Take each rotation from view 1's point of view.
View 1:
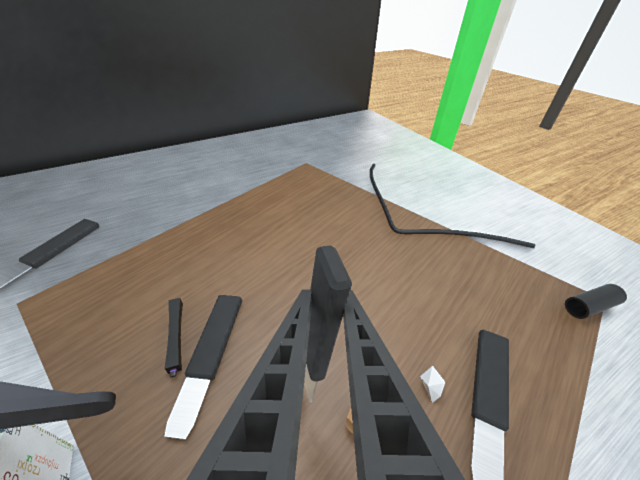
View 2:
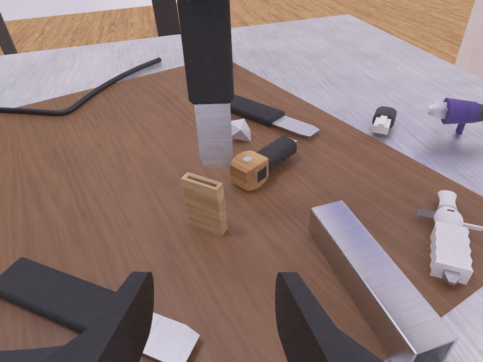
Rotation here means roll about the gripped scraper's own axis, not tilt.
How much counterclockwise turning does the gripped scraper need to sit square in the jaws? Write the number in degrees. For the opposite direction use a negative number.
-18
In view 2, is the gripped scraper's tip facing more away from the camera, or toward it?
Away
